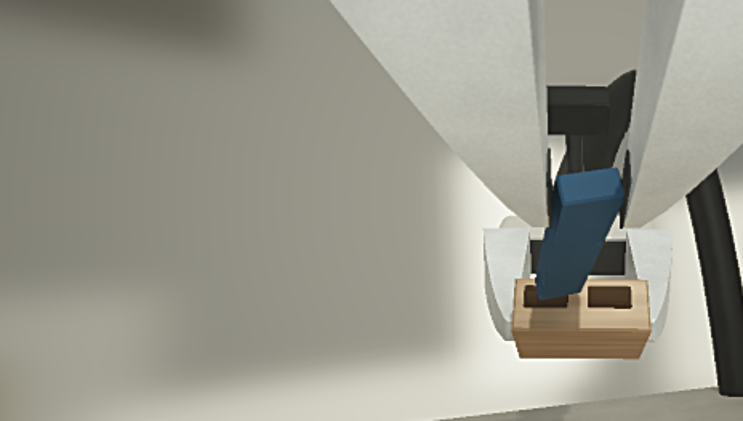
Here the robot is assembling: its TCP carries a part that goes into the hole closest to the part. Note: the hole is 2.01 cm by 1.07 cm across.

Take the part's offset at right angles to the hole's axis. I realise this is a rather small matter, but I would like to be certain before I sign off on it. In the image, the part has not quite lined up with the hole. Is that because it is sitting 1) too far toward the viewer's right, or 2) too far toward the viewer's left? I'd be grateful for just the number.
1
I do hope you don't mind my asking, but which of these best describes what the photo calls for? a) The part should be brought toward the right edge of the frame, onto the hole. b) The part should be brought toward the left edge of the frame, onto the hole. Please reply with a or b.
b
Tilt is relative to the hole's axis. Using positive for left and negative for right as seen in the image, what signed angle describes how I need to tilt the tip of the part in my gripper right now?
-7°
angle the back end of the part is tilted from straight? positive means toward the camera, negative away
+4°
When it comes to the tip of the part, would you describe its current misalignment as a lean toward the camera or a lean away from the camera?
Away
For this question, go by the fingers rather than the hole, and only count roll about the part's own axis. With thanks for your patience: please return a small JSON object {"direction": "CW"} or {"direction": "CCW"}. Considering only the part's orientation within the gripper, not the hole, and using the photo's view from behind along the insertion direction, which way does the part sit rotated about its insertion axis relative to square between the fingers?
{"direction": "CCW"}
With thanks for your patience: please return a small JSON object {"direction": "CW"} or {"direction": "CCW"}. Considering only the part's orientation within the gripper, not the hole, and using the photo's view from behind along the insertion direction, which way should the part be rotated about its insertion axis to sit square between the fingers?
{"direction": "CW"}
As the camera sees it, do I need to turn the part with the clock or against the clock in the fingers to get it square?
with
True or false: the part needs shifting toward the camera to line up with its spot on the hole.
True
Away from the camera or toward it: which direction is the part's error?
Away from the camera.
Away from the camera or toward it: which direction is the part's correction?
Toward the camera.
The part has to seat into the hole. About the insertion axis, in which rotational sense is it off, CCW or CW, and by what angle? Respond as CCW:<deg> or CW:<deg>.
CCW:14
